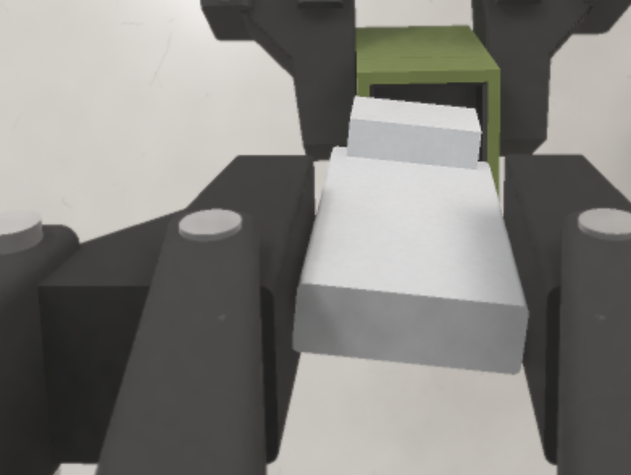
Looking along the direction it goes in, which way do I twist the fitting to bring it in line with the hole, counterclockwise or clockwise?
Twist it 6° counterclockwise.
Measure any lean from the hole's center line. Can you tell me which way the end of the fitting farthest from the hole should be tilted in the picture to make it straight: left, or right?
Right
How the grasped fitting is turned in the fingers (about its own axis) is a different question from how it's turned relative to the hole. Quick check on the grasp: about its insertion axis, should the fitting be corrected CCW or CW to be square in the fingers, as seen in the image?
CCW
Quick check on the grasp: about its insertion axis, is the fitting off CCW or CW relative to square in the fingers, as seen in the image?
CW
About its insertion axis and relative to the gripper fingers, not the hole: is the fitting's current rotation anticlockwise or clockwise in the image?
clockwise
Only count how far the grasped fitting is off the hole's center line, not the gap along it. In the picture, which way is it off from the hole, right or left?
left
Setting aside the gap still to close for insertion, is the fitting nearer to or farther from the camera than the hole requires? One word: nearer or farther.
nearer
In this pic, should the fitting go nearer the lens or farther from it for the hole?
Farther
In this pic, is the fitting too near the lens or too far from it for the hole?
Too near
